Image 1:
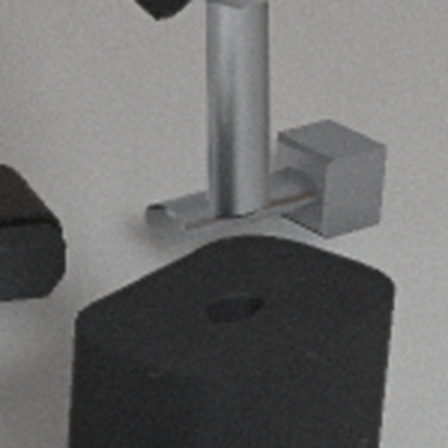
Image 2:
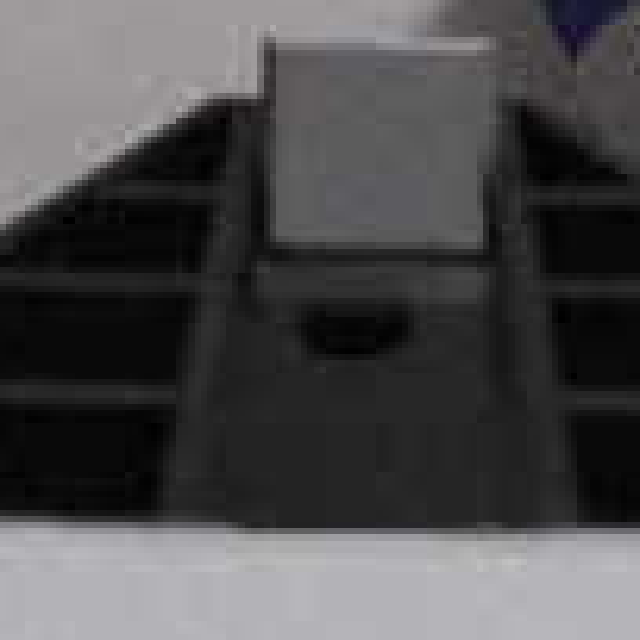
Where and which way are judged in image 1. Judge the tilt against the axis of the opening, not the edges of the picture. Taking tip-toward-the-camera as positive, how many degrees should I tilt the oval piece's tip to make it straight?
-3 degrees

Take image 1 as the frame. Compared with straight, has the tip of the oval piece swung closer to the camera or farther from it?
closer

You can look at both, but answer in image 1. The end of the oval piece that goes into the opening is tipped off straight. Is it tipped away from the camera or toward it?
toward

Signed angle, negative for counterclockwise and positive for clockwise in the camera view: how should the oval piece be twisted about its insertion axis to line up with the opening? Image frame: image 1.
-9°

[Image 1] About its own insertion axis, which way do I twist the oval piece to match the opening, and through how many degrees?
Counterclockwise, through 9 degrees.

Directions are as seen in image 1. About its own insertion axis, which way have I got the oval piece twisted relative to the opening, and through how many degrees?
Clockwise, through 9 degrees.

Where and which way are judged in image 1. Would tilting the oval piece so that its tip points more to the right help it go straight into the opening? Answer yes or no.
no

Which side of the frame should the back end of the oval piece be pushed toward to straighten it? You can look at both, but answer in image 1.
Right

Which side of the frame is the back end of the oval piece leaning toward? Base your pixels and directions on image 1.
Left
